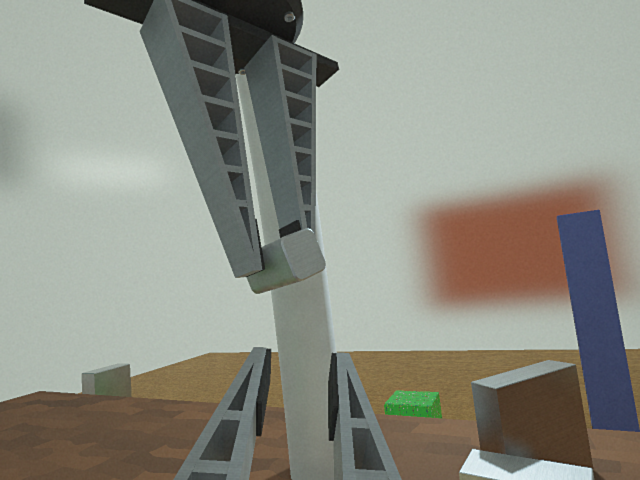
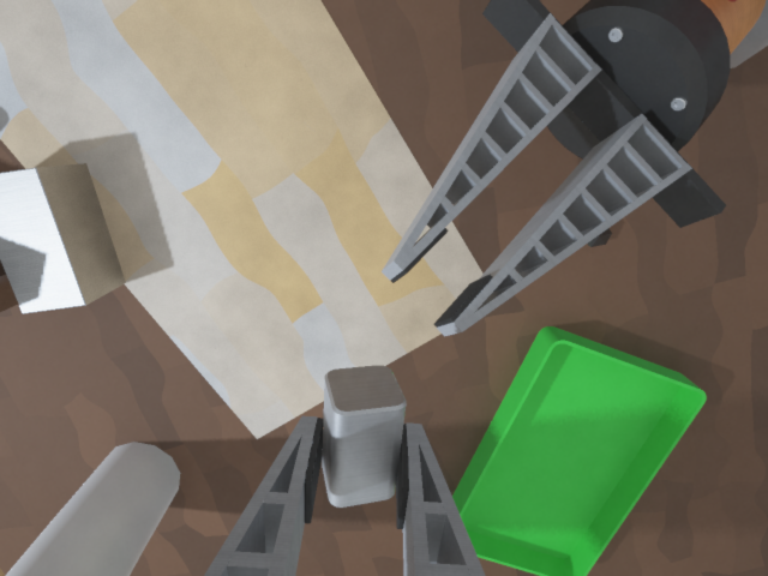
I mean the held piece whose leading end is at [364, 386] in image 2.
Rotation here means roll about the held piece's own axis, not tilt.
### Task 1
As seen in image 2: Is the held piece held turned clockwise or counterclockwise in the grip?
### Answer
counterclockwise

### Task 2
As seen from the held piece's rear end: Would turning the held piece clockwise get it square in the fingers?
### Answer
no

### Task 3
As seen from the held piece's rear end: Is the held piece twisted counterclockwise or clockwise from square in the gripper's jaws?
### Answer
clockwise
